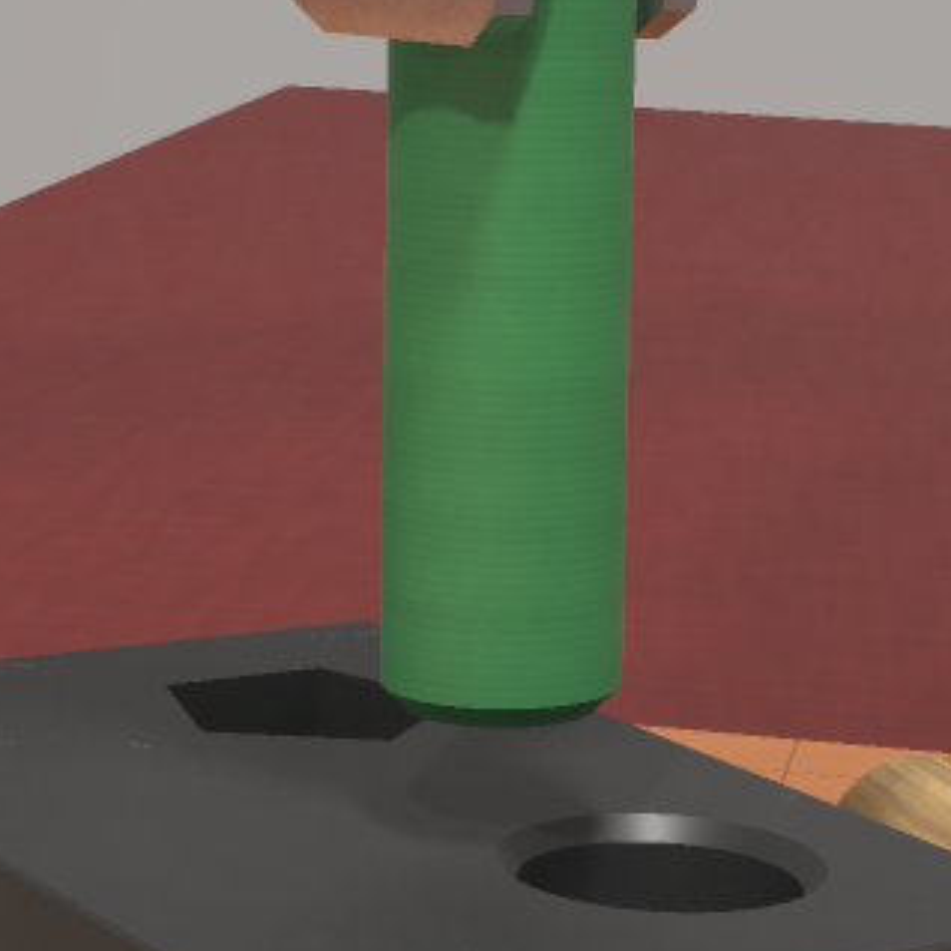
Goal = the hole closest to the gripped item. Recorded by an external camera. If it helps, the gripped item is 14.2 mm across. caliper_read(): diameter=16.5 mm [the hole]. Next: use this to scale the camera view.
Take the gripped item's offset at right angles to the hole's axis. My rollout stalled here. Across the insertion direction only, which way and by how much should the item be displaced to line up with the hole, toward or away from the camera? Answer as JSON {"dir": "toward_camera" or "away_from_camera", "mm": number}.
{"dir": "toward_camera", "mm": 5.5}

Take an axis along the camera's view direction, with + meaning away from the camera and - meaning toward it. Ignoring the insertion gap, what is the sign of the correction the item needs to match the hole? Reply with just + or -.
-

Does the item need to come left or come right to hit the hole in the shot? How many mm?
Right, 9.8 mm

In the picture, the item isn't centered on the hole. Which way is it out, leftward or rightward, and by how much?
Leftward, 9.8 mm

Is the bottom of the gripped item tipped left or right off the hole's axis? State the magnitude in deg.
Right, 2 deg

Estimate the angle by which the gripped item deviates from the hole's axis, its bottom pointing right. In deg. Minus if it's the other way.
2

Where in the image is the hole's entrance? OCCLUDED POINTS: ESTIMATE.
[661, 860]

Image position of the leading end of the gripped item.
[500, 704]

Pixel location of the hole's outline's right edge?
[805, 868]

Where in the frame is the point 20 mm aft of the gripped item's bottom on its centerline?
[506, 365]

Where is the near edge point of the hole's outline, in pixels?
[662, 904]

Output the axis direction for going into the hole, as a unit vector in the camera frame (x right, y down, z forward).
[-0.06, 0.99, 0.11]

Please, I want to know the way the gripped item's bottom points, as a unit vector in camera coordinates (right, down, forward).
[-0.02, 0.99, 0.10]

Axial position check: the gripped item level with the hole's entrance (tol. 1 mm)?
No

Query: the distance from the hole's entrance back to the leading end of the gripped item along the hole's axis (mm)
7.2 mm

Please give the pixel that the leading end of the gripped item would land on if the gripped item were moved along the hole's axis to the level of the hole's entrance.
[494, 824]
